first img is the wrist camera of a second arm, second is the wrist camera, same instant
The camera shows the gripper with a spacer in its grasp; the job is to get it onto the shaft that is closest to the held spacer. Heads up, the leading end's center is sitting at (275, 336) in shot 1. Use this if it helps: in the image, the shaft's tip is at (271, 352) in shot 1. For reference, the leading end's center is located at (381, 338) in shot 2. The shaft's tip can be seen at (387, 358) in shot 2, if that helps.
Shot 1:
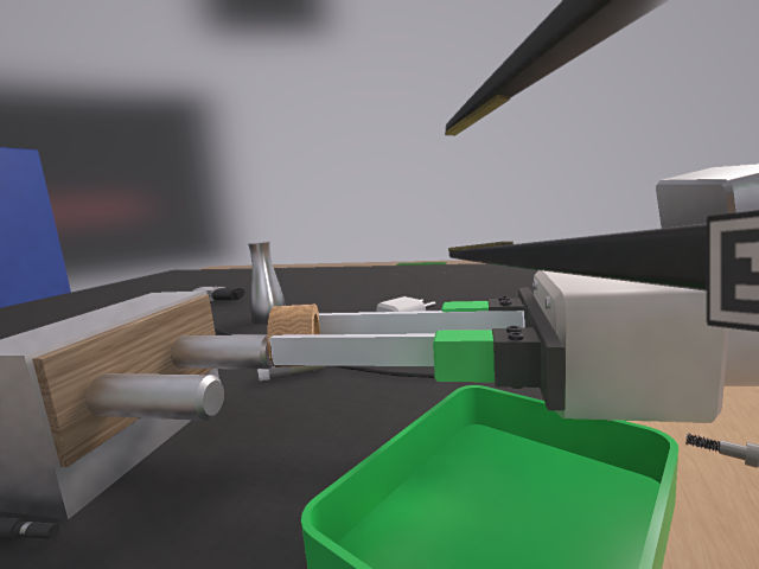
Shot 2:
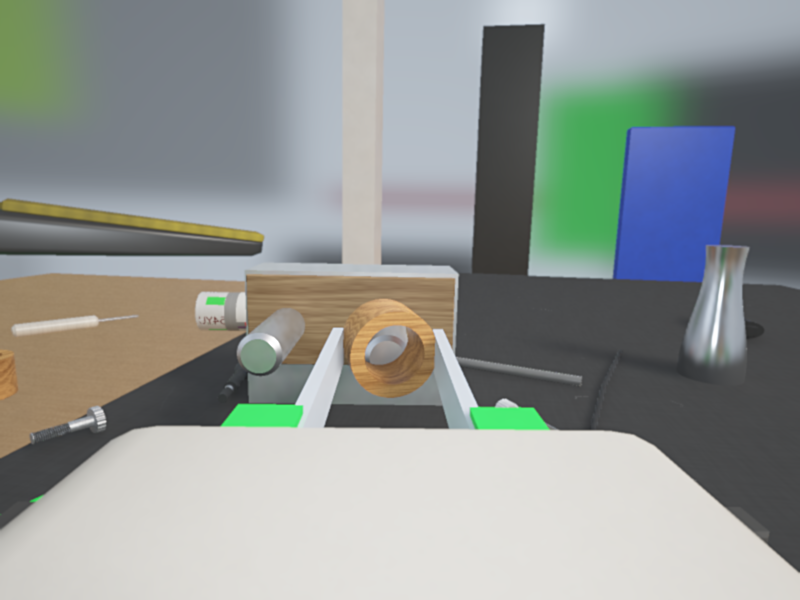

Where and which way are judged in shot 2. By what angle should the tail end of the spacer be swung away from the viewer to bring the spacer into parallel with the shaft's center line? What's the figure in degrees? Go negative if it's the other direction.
-1
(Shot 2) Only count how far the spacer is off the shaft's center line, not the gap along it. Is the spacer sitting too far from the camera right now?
No
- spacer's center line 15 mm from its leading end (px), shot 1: (304, 335)
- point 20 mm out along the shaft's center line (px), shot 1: (307, 352)
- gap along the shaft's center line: 4 mm
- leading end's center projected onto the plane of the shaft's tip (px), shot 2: (381, 335)
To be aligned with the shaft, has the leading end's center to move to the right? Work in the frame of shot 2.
yes
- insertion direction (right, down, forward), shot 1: [-0.97, 0.04, 0.23]
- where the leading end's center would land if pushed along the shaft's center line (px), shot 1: (267, 336)
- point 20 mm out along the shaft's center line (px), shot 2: (386, 374)
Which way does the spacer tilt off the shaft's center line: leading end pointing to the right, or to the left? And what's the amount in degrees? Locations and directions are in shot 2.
14° left
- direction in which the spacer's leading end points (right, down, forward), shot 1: [-1.00, 0.06, -0.02]
